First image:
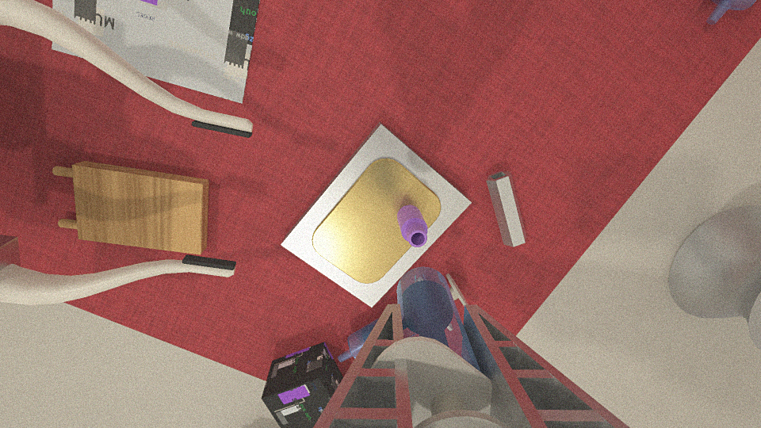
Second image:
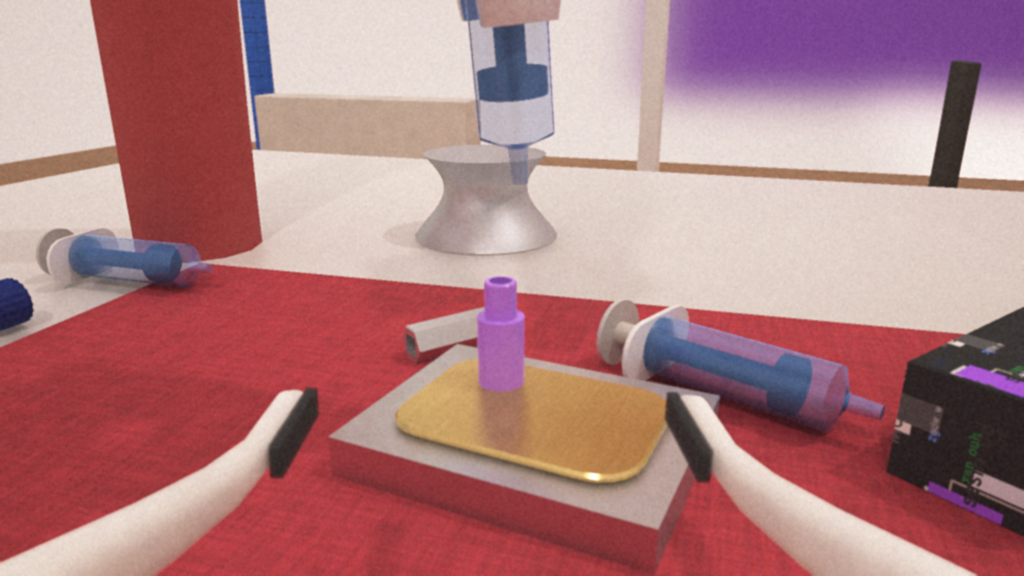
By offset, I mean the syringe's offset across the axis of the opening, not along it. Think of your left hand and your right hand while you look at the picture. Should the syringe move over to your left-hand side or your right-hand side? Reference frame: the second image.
It should move over to the left-hand side.

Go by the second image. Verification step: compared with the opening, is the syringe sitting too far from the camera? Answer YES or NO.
NO

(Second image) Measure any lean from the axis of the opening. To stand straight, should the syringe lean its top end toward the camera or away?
away

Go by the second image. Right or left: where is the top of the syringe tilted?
left

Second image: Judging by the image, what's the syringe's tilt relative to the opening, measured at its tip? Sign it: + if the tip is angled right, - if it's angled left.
4°

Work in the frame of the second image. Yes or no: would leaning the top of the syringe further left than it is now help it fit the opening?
no
